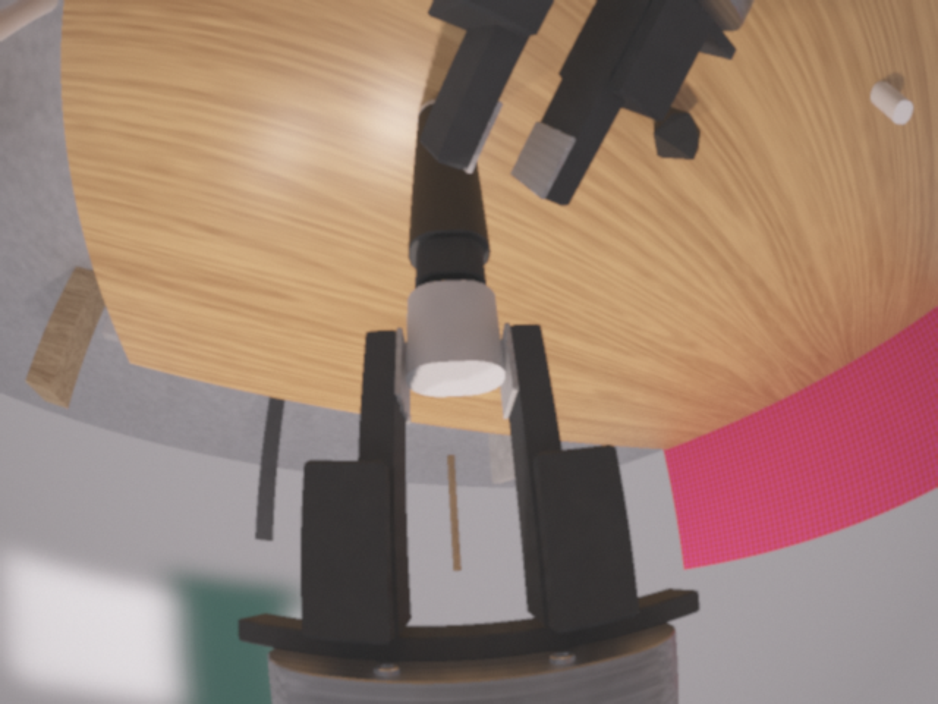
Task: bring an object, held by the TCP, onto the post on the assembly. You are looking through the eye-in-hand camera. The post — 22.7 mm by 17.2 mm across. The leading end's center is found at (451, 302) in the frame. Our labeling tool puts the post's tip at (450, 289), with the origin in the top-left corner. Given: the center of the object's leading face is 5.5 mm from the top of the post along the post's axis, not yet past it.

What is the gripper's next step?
It's lined up and straight, so push it straight on.
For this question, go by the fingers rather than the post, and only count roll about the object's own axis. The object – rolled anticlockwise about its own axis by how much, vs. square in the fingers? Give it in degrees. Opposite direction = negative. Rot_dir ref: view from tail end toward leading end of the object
0
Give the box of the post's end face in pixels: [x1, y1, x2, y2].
[414, 270, 486, 305]
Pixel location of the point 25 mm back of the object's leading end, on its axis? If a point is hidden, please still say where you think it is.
(455, 376)
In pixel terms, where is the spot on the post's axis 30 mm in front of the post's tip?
(455, 374)
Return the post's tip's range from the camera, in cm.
12.1 cm
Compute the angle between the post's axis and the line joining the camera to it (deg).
51°
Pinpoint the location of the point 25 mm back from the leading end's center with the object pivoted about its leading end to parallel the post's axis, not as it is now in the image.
(455, 376)
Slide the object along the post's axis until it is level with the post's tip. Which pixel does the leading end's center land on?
(450, 289)
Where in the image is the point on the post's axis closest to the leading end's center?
(451, 302)
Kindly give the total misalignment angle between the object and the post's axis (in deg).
0°
